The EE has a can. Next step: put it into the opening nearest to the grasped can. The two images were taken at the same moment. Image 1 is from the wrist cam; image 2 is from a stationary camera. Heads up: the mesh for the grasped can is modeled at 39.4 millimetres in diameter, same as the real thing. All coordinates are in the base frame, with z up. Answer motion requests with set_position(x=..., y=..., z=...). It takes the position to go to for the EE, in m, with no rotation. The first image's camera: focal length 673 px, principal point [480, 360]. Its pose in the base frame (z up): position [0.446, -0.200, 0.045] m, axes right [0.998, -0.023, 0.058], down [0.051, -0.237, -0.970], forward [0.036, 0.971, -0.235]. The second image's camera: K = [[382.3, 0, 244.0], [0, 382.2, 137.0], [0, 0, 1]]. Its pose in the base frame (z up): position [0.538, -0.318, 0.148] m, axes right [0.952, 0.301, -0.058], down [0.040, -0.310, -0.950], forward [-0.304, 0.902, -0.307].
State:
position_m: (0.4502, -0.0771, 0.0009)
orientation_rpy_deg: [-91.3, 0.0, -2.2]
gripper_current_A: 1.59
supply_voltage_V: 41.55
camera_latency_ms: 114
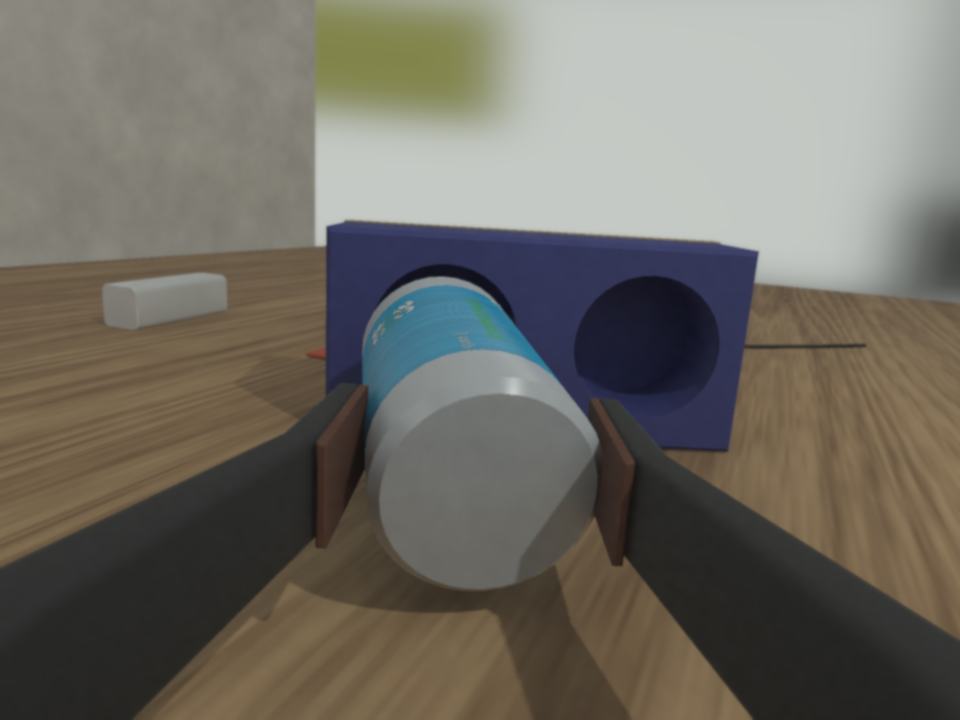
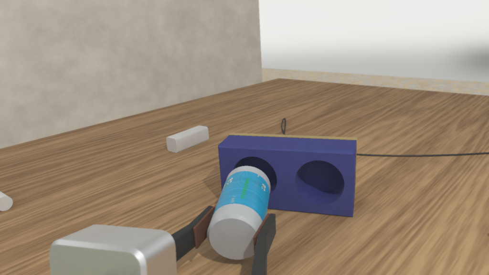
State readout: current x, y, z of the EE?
(0.4502, -0.0771, 0.0009)
